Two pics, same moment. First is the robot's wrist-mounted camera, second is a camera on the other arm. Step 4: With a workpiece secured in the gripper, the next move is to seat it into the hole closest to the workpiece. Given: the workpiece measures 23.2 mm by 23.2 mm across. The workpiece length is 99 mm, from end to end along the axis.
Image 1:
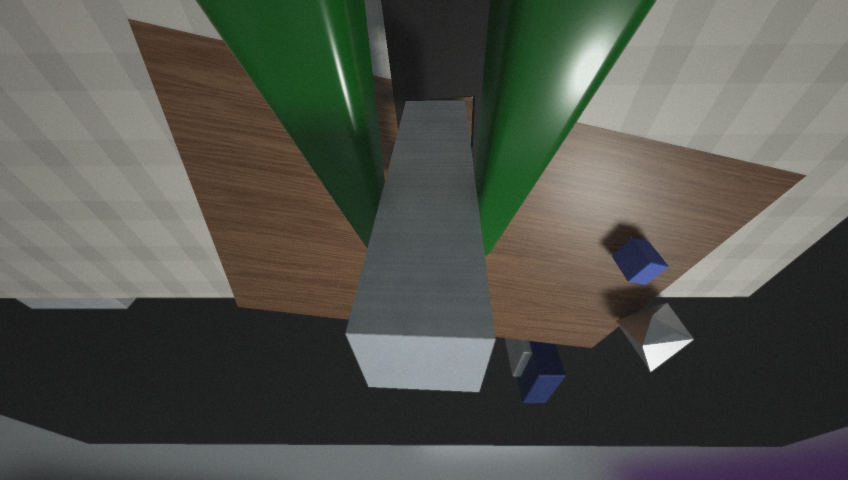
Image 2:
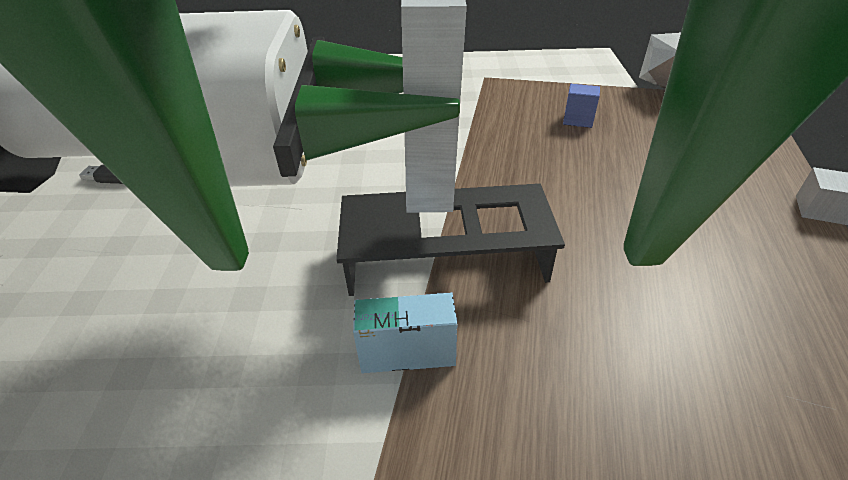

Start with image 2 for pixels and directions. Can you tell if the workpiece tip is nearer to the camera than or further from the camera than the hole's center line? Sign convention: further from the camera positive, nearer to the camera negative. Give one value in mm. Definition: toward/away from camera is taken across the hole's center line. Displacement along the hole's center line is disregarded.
-7.0
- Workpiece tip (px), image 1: x=435, y=129
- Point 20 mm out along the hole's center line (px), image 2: x=441, y=192

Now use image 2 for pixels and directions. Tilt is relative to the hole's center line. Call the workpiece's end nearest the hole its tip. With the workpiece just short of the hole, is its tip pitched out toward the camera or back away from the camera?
Back away from the camera

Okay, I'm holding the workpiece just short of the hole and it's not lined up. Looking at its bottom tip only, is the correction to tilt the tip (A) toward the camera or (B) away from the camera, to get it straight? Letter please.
A
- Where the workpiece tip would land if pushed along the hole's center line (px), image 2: x=429, y=229
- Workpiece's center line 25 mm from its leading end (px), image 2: x=429, y=157

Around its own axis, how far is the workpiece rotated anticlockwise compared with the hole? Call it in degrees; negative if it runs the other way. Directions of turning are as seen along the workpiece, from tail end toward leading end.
-2.6
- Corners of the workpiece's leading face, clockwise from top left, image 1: x=405, y=100, x=465, y=100, x=461, y=154, x=409, y=154
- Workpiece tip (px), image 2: x=429, y=197
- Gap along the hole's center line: 22.2 mm
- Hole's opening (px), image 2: x=441, y=220
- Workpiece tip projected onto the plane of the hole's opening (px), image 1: x=434, y=110
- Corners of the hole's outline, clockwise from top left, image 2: x=418, y=208, x=460, y=205, x=466, y=233, x=421, y=236
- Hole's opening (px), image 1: x=448, y=124
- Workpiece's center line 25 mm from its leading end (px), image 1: x=433, y=159
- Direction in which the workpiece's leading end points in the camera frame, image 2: [-0.01, 0.70, 0.72]
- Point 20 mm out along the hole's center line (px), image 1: x=450, y=142
